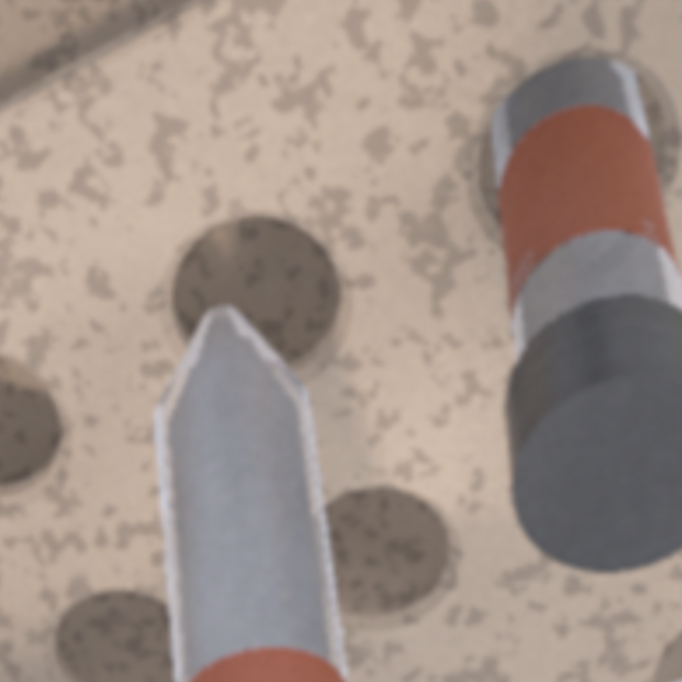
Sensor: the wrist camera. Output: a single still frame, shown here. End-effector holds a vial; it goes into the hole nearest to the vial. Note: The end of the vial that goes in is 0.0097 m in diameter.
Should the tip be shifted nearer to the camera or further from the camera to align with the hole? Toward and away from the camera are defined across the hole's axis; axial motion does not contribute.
further
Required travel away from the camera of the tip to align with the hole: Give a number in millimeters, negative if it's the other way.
5
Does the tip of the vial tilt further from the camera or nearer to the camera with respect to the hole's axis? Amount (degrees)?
nearer, 10.4°
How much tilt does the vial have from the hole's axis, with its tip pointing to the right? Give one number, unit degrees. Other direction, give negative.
-7.4
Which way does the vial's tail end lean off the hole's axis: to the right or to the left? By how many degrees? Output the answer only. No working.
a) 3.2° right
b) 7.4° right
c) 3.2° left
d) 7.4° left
b
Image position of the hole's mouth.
(255, 308)
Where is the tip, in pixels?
(221, 322)
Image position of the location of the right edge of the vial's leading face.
(240, 321)
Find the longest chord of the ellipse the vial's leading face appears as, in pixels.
38 px
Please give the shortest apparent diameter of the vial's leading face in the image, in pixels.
32 px
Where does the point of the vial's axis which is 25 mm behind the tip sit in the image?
(254, 621)
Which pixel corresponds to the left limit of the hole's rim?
(170, 302)
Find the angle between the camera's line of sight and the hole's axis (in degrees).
28.2°
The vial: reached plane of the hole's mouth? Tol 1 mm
no
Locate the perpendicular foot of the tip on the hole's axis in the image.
(250, 393)
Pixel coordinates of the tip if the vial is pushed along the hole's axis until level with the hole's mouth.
(228, 238)
